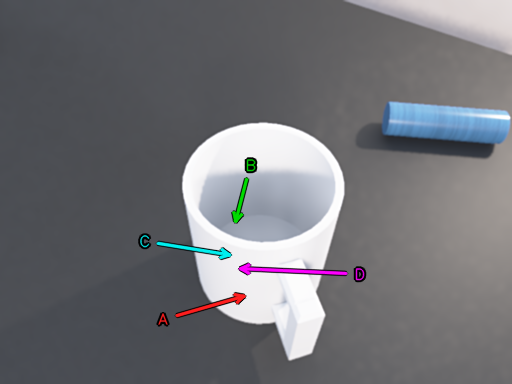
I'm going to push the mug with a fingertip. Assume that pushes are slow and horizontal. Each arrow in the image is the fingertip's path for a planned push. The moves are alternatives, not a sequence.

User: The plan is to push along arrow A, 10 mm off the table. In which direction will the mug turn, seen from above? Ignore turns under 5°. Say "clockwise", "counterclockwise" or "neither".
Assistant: counterclockwise

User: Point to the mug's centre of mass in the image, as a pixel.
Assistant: (264, 242)

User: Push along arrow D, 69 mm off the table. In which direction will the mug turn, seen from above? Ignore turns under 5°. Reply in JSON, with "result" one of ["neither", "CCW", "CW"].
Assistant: {"result": "CW"}
